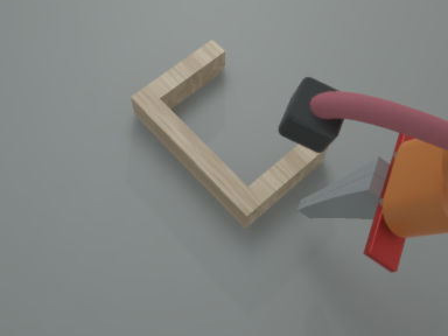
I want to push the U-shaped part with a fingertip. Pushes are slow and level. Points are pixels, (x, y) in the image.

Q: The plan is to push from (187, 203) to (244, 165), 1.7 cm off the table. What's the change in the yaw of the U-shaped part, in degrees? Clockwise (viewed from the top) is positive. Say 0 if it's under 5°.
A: -22
